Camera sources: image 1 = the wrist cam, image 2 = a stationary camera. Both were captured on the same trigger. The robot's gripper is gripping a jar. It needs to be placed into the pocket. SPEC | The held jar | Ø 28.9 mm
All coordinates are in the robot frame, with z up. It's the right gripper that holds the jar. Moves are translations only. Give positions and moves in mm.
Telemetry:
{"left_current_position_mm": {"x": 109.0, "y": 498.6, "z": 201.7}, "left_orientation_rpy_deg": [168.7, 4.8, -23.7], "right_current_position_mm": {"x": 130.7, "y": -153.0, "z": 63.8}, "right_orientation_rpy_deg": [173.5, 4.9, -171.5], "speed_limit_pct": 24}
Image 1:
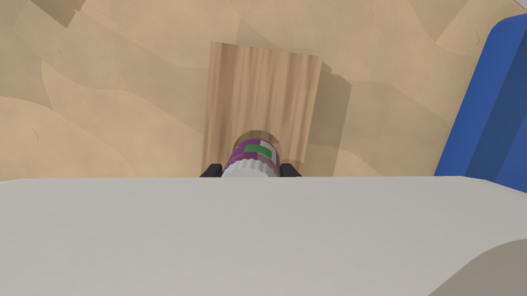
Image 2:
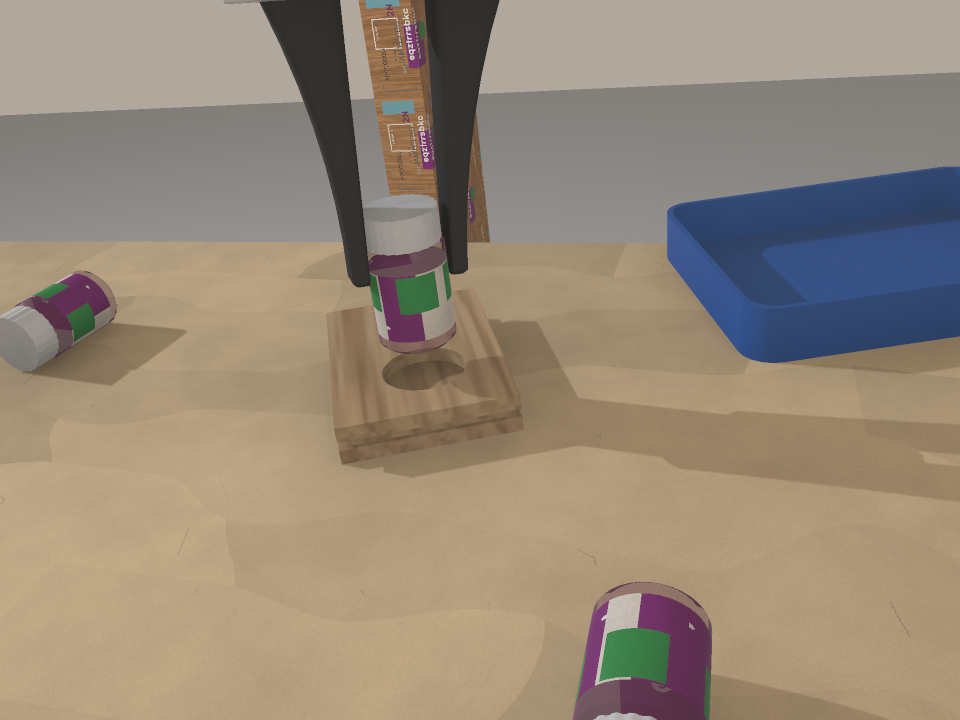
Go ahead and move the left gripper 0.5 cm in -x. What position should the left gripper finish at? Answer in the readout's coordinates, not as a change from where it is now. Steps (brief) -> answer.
Now at {"x": 109.0, "y": 498.6, "z": 201.7}
Move by {"x": -5.0, "y": 0.0, "z": 0.0}
x: 109.0 - 5.0 = 104.0
y: 498.6 + 0.0 = 498.6
z: 201.7 + 0.0 = 201.7
So: {"x": 104.0, "y": 498.6, "z": 201.7}

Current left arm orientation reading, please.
[168.7, 4.8, -23.7]
